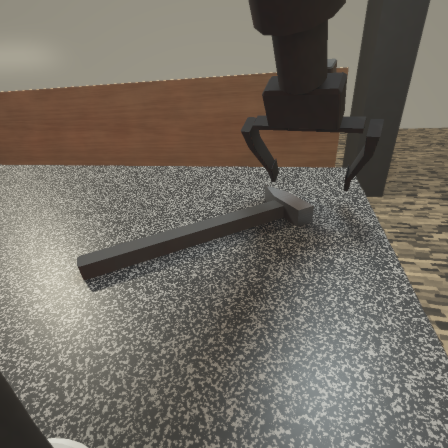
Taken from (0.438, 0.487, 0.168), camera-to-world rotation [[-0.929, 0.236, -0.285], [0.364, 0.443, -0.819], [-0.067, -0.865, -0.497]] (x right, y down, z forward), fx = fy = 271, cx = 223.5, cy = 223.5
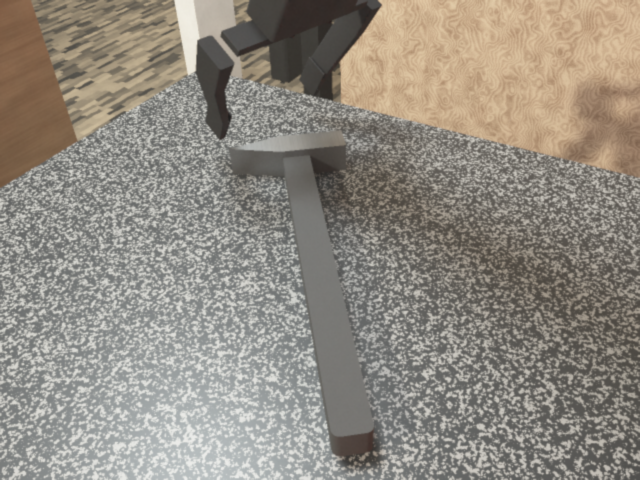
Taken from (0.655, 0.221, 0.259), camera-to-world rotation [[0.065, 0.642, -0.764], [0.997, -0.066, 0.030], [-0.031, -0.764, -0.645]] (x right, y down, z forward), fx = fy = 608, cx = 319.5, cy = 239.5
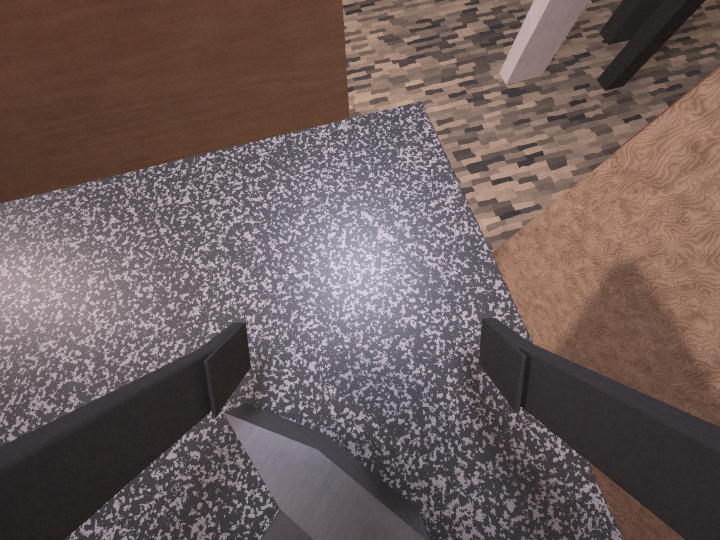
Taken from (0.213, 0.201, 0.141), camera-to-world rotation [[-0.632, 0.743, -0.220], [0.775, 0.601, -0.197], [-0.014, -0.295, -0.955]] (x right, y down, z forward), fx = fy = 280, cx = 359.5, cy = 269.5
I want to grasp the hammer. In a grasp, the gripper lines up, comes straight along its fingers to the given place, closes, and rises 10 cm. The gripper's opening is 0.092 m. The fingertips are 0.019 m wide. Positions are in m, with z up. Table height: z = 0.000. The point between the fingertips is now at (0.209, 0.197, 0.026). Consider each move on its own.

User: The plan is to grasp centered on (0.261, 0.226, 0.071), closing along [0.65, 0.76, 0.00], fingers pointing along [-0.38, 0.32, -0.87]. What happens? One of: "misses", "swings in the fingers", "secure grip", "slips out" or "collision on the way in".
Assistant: misses

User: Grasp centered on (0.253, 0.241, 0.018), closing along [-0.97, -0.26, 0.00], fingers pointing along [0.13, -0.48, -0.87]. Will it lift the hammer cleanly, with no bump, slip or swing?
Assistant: Yes

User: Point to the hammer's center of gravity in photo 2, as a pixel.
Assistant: (301, 169)
